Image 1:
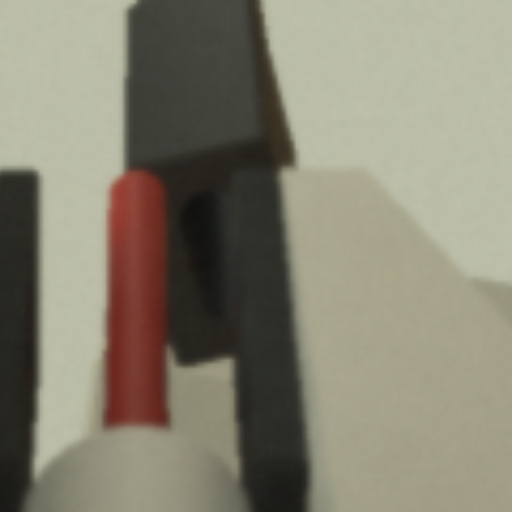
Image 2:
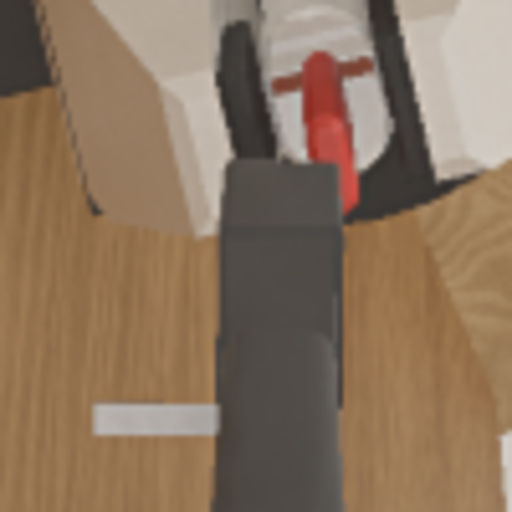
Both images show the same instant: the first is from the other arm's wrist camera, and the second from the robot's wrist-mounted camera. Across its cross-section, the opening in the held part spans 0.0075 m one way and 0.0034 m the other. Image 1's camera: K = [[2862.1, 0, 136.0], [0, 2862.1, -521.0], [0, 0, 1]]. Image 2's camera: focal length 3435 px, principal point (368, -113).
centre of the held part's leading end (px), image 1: (221, 255)
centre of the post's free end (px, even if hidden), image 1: (136, 228)
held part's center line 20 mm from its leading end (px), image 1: (211, 91)
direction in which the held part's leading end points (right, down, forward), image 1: [0.00, 0.21, -0.98]
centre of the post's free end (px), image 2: (331, 166)
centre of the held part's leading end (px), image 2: (280, 246)
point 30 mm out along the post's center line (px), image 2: (337, 263)
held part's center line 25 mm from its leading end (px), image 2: (279, 336)
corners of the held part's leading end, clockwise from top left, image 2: (224, 158), (339, 159), (337, 333), (222, 332)
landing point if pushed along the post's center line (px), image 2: (281, 233)
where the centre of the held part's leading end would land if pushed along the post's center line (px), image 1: (223, 295)

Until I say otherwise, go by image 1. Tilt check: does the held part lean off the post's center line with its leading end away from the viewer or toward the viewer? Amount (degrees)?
0 degrees

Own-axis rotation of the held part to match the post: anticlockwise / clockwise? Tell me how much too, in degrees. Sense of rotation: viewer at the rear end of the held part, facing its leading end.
14 degrees anticlockwise

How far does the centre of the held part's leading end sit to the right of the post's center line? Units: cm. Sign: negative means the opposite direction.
0.4

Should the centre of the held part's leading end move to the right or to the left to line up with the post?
left

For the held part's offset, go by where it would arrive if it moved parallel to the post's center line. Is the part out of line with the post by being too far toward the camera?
No

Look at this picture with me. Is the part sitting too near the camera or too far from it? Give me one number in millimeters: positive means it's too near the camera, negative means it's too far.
-4 mm

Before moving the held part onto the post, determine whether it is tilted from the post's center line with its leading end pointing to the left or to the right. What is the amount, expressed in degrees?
0 degrees

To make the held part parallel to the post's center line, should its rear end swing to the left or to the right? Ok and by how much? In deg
0 degrees
